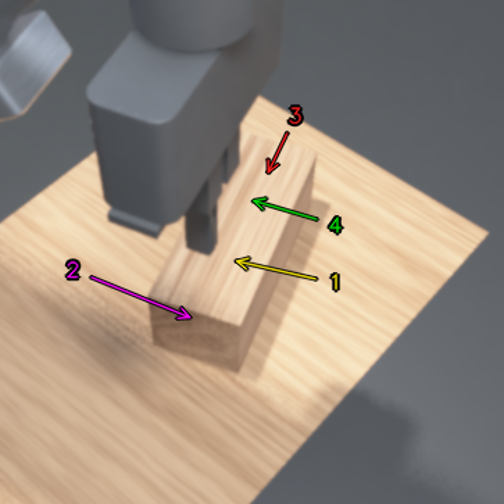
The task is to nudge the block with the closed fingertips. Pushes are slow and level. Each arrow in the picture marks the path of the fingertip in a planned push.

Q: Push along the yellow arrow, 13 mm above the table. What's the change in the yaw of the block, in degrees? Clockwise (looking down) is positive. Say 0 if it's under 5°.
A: 0
